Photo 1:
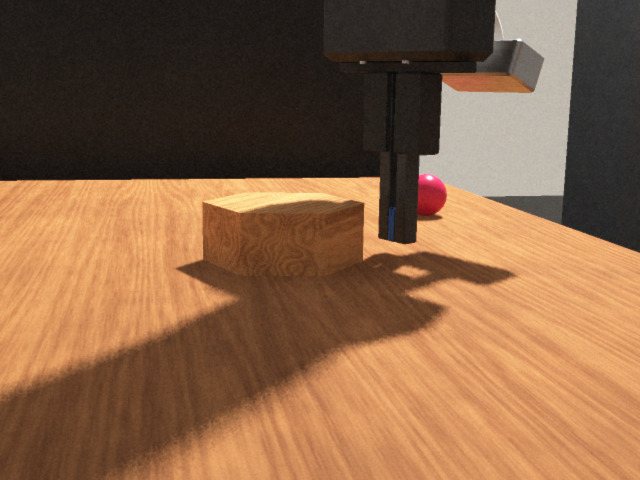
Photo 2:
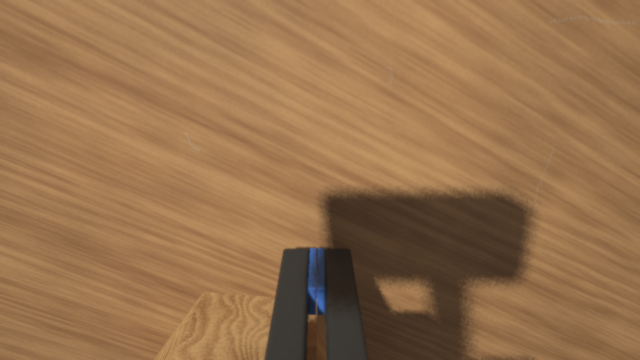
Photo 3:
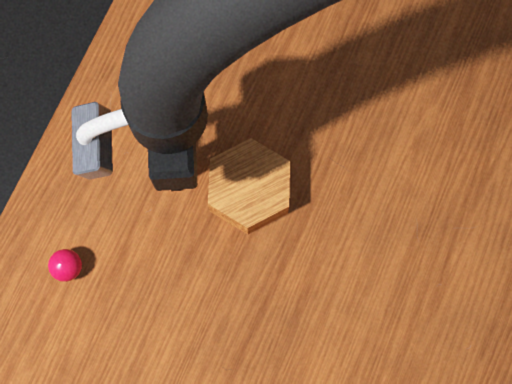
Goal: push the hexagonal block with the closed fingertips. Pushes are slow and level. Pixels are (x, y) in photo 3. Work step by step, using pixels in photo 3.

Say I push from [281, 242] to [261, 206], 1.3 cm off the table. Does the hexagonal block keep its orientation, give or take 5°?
Center of mass: [249, 186]
Looking along the push, its line passes 0.1 cm right of the center of mass.
That leaves almost no lever to turn it.
Answer: Yes.
